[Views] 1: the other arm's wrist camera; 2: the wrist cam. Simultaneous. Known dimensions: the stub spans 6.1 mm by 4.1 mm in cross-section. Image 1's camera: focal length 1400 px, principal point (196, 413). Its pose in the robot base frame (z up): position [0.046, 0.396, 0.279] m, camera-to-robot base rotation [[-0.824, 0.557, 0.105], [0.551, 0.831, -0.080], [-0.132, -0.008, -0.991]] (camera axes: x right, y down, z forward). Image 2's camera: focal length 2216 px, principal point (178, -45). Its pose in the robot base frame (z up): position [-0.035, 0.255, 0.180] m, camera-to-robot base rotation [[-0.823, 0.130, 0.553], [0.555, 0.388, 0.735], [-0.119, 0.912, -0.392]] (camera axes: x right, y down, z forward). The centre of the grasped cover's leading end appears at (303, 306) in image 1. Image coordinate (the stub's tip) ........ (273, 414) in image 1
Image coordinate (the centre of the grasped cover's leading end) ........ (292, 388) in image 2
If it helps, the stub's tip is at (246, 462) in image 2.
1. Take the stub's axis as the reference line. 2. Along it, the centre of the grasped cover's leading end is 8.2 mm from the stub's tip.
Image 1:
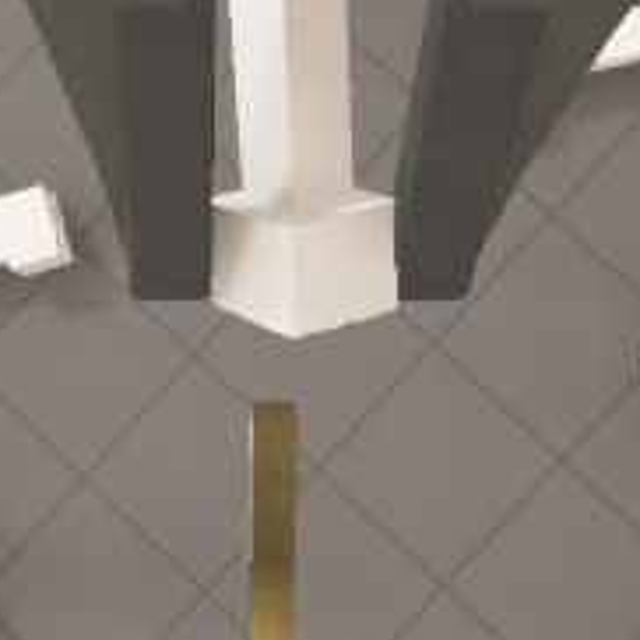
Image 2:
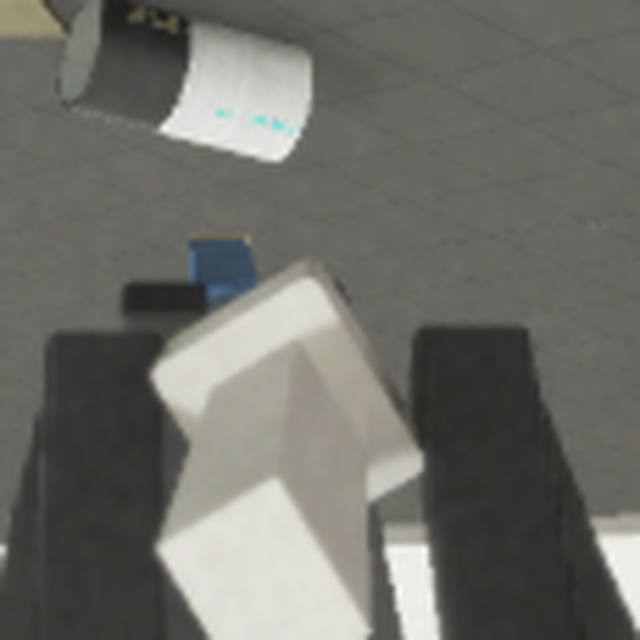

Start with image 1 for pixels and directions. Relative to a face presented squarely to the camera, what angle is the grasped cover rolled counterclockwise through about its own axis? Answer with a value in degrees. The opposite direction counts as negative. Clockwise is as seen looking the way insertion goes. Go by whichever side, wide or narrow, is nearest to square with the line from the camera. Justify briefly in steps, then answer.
Across its leading end, its midline runs from (248, 321) to (355, 292)
Square to the camera, that would run from (238, 310) to (368, 302)
So it's rolled about 34° counterclockwise
So: 34
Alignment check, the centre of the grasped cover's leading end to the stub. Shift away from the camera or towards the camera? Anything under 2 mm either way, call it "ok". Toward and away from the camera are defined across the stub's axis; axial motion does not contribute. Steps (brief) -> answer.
Image 1: leading end at (303, 306), stub at (273, 414)
Image 2: leading end at (292, 388), stub at (246, 462)
Let g be the gap along the axis, d the offset away from image 1's camera, and s the offset to the right in image 1
s ≈ 2.5 mm
In image 1 it looks 10.2 mm out along the axis: 0.92 g + 0.38 d = 10.2
In image 2 it looks -4.4 mm out along the axis: 0.22 g - 0.96 d + 0.19 s = -4.4
Solving: g = 8.2 mm, d = 7.0 mm
So: Towards
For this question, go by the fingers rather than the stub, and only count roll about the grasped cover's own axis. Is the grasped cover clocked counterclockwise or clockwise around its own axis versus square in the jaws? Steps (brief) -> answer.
Across its leading end, its midline runs from (248, 321) to (355, 292)
Square in the fingers, that would run from (238, 311) to (368, 301)
So it's rolled about 31° counterclockwise
So: Counterclockwise
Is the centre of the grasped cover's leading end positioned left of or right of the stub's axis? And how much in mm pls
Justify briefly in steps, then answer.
Leading end at (303, 306), stub at (273, 414)
Gap along the axis ≈ 8.2 mm
Pushed straight on, it lands at (300, 387)
Its miss has a component of 26.2 px right
Scale that way ≈ 10.6 px/mm
Offset = 26.2 / 10.6 = 2.5 mm
So: Right, 2.5 mm
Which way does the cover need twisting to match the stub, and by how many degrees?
Clockwise, 31°
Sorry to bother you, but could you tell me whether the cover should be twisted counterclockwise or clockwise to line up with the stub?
Clockwise
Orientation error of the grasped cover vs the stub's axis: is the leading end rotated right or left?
Right
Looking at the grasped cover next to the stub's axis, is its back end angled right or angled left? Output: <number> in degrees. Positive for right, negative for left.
-5
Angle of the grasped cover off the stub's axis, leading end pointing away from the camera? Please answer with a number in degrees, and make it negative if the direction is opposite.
0
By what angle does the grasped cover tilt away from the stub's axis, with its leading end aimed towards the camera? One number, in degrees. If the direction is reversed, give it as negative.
0
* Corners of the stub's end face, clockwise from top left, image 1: (250, 402), (294, 402), (298, 427), (252, 427)
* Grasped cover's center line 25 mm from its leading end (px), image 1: (289, 34)
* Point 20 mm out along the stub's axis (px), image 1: (278, 200)
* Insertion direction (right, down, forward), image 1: [0.00, 0.92, 0.38]
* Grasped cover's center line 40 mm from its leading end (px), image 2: (270, 540)
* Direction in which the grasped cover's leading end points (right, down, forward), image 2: [0.08, 0.00, 1.00]
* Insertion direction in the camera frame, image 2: [0.00, 0.01, 1.00]
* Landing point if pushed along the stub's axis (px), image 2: (286, 366)
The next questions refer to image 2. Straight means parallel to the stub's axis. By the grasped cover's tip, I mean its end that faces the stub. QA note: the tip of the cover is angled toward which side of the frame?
Right
